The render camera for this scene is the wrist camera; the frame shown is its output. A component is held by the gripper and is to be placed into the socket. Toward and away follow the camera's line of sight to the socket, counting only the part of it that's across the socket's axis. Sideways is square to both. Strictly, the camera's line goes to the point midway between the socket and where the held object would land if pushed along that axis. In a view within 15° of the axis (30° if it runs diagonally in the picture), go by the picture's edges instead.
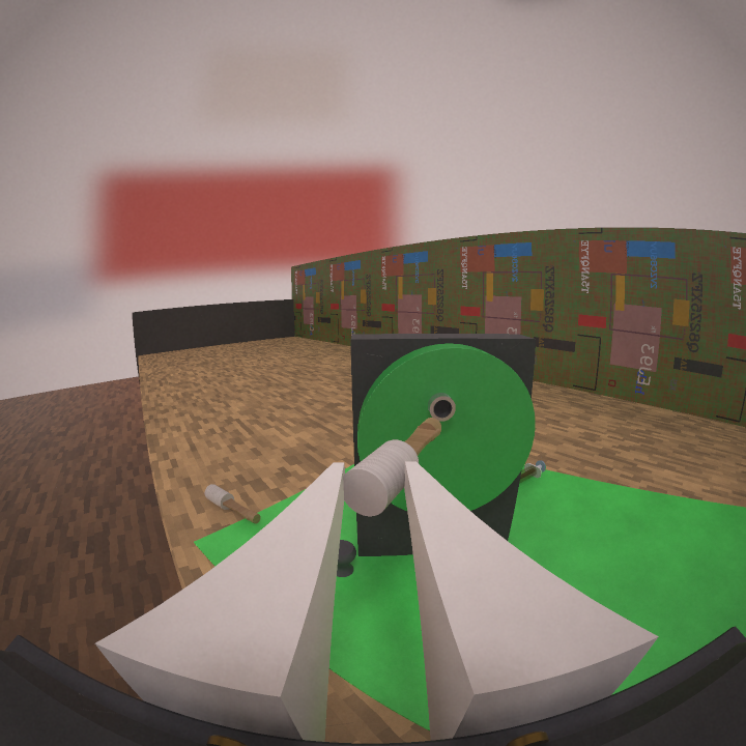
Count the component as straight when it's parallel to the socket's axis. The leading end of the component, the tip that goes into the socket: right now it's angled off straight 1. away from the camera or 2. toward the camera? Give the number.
1

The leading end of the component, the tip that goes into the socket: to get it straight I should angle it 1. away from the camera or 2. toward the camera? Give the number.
2

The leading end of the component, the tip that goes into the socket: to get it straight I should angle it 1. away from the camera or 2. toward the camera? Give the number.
2

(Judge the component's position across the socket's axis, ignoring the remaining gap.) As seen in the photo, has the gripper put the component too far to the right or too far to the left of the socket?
It has put it too far to the left.

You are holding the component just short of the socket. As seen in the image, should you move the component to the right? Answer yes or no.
Yes

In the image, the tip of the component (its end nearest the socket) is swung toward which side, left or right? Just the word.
right

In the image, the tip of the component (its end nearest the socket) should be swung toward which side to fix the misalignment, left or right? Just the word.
left
